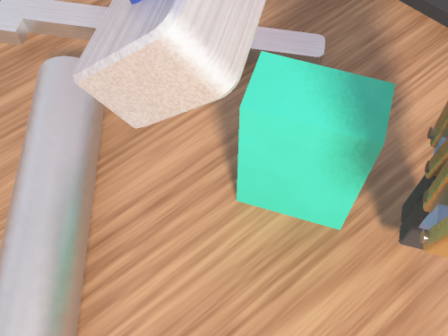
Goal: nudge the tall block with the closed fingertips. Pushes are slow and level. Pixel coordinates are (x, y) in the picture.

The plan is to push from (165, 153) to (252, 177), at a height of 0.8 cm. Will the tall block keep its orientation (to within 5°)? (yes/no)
yes
